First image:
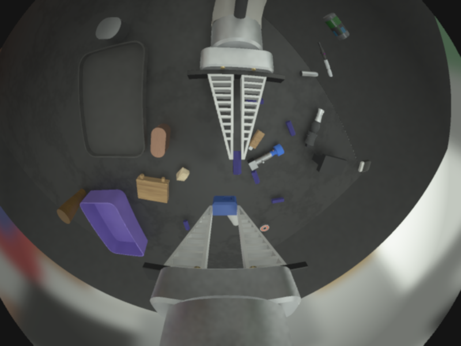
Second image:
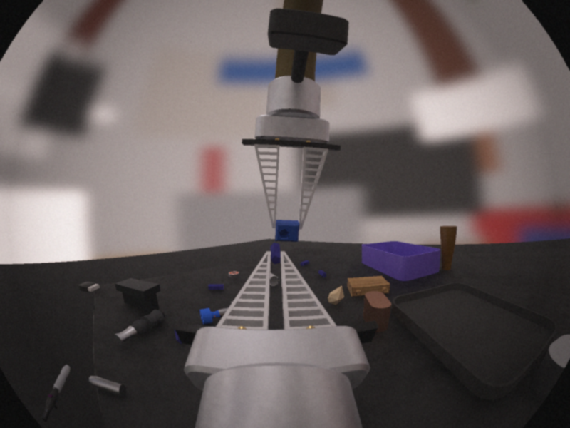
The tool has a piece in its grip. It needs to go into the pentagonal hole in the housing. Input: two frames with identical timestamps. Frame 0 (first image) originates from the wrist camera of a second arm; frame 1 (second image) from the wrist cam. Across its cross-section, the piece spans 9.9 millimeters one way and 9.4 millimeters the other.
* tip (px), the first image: (236, 174)
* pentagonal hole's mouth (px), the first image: (227, 198)
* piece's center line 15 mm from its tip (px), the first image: (236, 161)
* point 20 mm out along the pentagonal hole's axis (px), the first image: (227, 182)
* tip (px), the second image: (275, 246)
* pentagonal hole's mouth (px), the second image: (284, 234)
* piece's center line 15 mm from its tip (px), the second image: (275, 253)
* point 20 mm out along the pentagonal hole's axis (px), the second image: (285, 240)
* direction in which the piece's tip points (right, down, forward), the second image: [-0.06, -0.34, 0.94]
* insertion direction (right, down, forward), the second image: [-0.04, -0.23, 0.97]
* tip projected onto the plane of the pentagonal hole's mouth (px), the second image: (275, 237)
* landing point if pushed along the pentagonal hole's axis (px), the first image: (236, 196)
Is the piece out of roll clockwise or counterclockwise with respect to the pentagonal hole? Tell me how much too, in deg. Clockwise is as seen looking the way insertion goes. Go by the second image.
Hard to tell from this view: somewhere between 6 degrees counterclockwise and 36 degrees counterclockwise. I'd look again from closer, or from another side.
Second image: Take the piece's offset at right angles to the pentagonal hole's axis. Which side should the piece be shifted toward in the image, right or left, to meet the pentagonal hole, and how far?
Right, 11 mm
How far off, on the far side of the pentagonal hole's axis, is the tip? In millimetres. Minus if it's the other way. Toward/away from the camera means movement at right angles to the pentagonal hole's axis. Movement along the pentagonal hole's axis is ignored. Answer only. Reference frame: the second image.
+3
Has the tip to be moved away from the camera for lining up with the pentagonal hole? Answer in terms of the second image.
no
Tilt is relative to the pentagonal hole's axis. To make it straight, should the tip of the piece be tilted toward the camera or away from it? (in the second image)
The tip should be tilted 7° away from the camera.
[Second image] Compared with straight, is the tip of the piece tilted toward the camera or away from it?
The tip is tilted 7° toward the camera.
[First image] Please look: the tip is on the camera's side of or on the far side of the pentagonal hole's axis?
far side
